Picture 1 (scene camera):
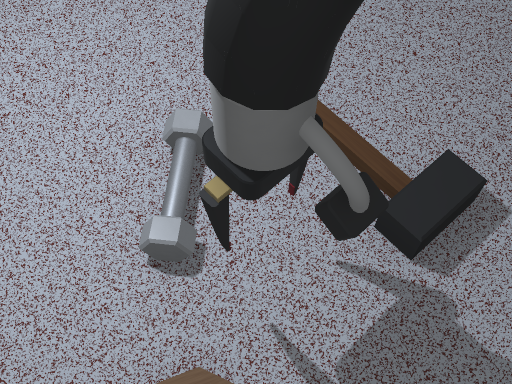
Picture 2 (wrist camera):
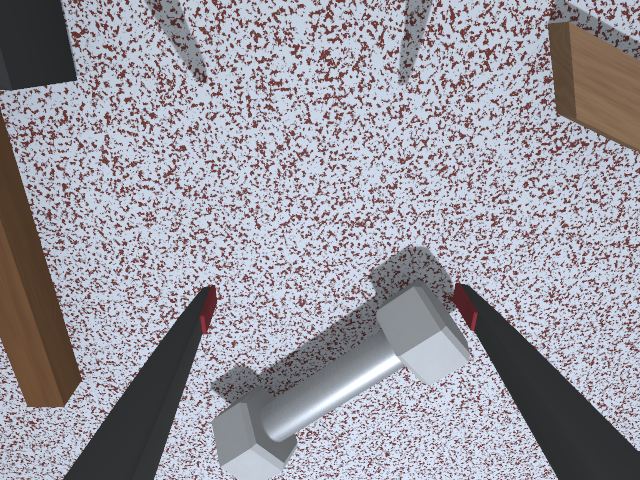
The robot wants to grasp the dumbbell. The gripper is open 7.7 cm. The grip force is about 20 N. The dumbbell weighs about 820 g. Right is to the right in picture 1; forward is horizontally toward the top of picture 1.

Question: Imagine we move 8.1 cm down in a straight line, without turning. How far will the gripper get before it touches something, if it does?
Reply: All the way
